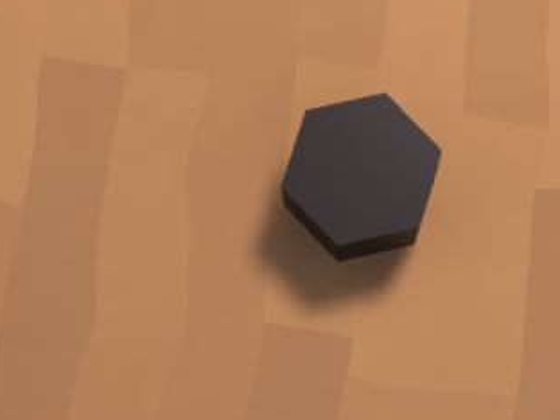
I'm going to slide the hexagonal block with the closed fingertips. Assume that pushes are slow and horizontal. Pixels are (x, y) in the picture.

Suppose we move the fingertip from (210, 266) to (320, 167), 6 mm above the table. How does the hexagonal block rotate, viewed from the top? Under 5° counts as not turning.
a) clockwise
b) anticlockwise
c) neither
a
